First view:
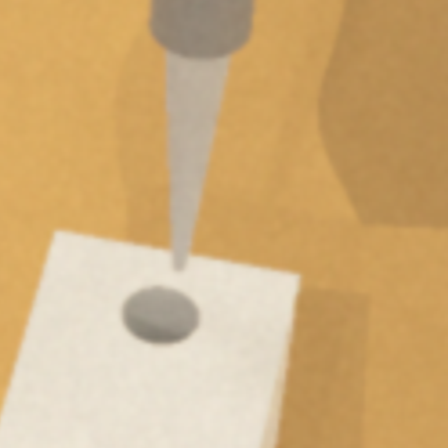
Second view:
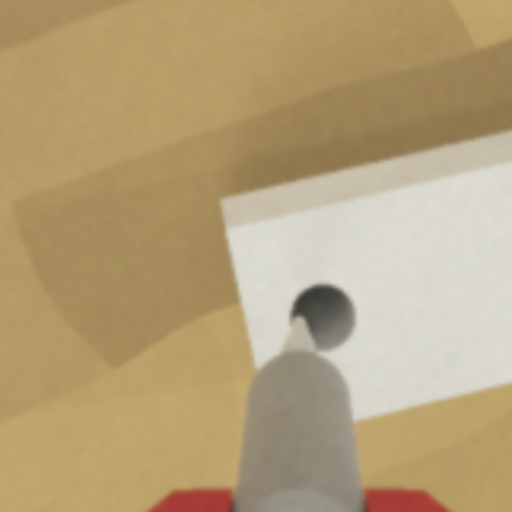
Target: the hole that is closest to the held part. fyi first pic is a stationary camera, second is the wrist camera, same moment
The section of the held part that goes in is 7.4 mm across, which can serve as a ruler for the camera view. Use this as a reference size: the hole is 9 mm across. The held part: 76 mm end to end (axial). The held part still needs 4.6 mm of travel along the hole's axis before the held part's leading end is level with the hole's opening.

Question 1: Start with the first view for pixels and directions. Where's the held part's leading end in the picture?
(178, 268)
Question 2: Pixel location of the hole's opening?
(160, 315)
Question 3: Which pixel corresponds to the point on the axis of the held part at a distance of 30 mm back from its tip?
(197, 59)
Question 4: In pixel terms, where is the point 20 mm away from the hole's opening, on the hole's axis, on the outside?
(172, 191)
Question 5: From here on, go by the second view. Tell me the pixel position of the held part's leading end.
(298, 322)
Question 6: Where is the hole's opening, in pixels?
(323, 317)
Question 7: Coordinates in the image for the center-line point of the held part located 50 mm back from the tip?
(298, 452)
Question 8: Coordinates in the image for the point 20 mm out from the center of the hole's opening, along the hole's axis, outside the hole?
(339, 351)
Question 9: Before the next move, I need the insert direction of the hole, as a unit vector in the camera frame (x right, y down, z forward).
[-0.08, 0.04, 1.00]
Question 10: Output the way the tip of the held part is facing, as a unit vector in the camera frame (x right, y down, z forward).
[0.00, 0.00, 1.00]
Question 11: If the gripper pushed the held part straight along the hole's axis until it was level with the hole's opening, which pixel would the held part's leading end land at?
(296, 315)
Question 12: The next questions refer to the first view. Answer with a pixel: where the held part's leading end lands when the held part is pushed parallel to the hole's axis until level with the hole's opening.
(175, 295)
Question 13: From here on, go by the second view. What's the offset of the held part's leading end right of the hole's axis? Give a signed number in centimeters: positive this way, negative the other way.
-0.4
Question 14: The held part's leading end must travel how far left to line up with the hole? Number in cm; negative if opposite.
-0.4
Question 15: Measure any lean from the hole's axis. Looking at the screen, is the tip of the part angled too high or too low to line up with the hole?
Too high
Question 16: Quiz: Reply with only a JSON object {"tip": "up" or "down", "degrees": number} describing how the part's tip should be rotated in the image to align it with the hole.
{"tip": "down", "degrees": 2.2}
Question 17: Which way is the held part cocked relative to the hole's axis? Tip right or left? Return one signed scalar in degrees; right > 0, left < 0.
4.5
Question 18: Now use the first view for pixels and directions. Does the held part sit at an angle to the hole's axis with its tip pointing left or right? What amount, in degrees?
Right, 0.6°
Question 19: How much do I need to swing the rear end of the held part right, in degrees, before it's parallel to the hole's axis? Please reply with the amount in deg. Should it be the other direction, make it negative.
0.6
